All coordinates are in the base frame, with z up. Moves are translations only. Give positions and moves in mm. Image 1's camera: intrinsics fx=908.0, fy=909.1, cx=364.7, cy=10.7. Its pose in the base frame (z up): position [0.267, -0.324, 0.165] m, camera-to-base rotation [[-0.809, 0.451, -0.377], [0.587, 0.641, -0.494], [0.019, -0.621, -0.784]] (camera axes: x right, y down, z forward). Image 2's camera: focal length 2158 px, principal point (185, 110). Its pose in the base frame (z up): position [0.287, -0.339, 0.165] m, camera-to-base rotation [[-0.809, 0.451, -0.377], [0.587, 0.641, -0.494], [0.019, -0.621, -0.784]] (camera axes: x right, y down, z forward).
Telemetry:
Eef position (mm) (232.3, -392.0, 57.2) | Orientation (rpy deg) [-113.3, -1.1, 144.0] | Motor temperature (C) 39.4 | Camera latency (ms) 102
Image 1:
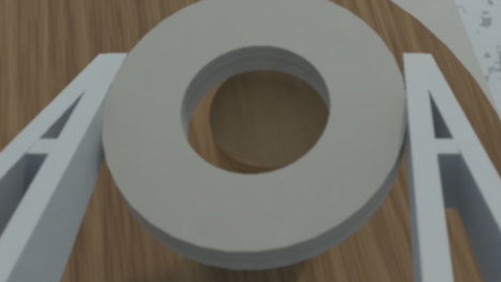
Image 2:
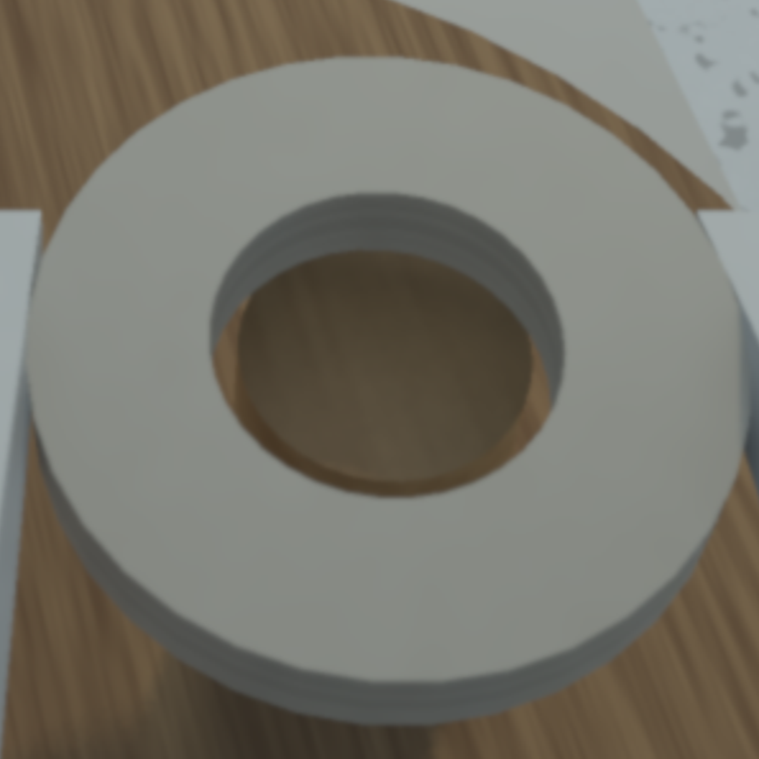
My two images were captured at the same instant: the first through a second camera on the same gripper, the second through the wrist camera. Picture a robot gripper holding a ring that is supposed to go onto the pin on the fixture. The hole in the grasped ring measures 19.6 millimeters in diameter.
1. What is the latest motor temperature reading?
39.4 C

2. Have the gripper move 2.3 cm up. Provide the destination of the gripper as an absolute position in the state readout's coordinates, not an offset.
(232.3, -392.0, 80.2)
